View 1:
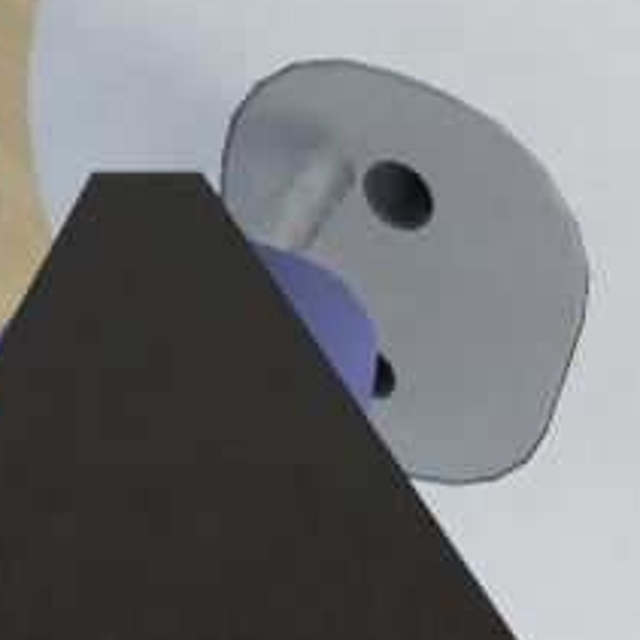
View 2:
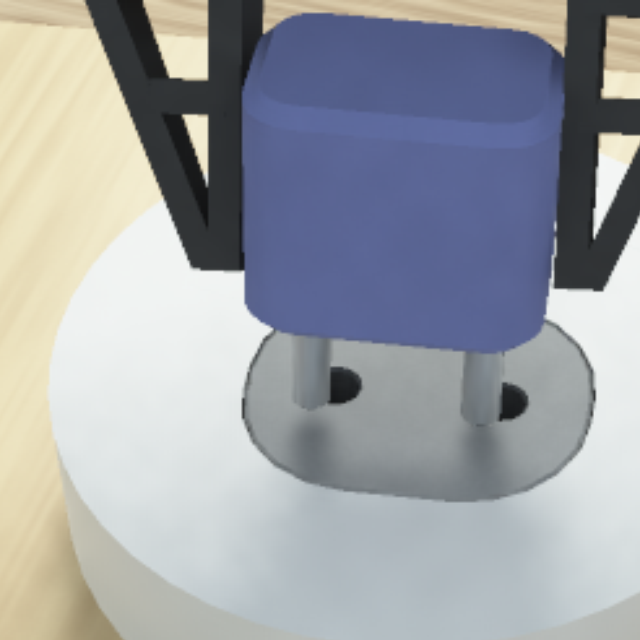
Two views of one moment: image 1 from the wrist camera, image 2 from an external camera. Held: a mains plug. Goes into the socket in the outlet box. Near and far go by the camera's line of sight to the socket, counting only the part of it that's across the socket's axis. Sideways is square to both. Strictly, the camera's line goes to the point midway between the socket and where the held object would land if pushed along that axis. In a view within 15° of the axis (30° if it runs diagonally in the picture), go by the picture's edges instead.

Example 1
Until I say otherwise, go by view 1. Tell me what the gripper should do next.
Tilt the mains plug's back end 8 degrees left, pivoting on its tip. Shift the mains plug 4.9 mm right. Then slide it straight in.
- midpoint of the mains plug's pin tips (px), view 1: (323, 259)
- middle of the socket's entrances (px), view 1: (380, 288)
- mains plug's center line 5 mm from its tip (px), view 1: (296, 297)
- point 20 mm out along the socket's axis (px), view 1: (239, 436)
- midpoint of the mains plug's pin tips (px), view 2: (395, 408)
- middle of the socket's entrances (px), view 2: (418, 393)
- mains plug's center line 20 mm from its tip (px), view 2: (400, 259)
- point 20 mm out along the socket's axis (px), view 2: (415, 260)
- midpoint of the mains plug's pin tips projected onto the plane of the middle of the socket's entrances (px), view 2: (395, 420)
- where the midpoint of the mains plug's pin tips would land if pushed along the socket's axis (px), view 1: (335, 247)
